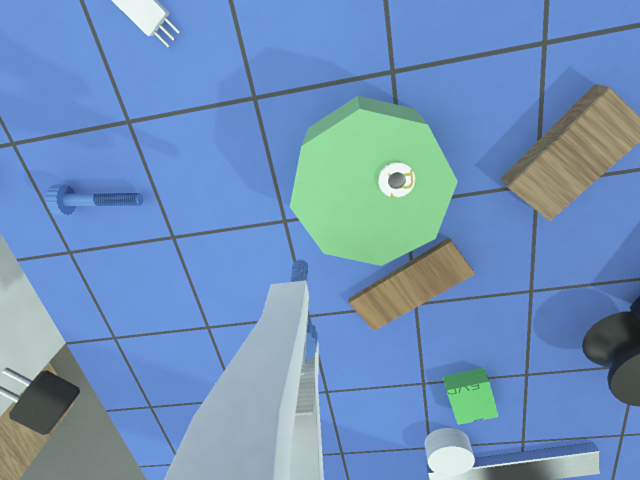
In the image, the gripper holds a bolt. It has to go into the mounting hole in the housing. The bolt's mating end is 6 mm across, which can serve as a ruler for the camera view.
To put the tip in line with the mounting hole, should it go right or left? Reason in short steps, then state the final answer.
Tip at (300, 265), mounting hole at (396, 180)
Gap along the axis ≈ 18.1 mm
Pushed straight in, it lands at (304, 242)
Its miss has a component of 92.0 px left
Scale that way ≈ 2.57 px/mm
Offset = 92.0 / 2.57 = 35.8 mm
=> right
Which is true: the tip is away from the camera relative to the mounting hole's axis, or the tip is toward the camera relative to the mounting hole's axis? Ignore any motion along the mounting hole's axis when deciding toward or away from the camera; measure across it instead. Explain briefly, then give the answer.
Tip at (300, 265), mounting hole at (396, 180)
Gap along the axis ≈ 18.1 mm
Pushed straight in, it lands at (304, 242)
Its miss has a component of 61.1 px away from the camera
Scale that way ≈ 2.35 px/mm
Offset = 61.1 / 2.35 = 26.0 mm
=> away
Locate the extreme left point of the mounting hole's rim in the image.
(387, 180)
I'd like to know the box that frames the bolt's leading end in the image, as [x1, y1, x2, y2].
[292, 259, 308, 272]
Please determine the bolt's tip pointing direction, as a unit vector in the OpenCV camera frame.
[0.02, -0.51, 0.86]
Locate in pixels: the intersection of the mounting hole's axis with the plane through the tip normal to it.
(402, 198)
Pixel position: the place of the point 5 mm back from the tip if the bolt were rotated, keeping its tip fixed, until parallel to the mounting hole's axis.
(299, 272)
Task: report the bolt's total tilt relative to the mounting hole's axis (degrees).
4°
